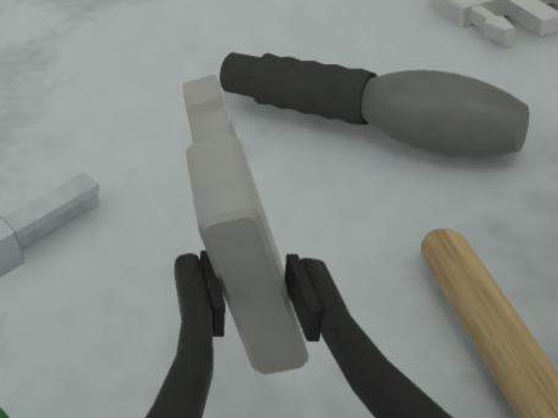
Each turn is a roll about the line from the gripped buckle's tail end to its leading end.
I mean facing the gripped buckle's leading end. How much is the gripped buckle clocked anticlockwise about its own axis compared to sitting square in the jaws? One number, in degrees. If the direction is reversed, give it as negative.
-19.6
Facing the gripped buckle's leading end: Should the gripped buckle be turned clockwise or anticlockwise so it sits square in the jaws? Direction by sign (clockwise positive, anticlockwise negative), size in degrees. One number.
-19.6
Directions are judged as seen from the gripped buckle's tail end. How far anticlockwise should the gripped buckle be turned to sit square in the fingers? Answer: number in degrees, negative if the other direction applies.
-19.6
